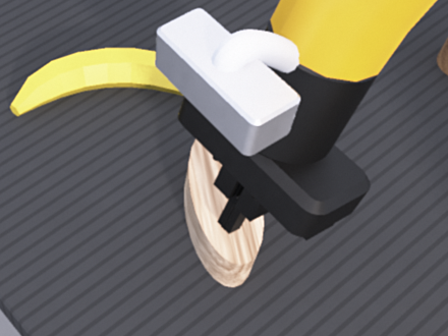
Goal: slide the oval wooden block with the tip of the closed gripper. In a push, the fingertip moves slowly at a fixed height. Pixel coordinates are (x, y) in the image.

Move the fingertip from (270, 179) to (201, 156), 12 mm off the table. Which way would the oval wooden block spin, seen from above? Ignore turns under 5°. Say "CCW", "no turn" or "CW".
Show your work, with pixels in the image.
In the image, it goes mostly left.
The center of mass is at (221, 205).
The push's line passes above the center of mass.
Pushing left, above the center of mass, turns it counterclockwise.
Answer: CCW
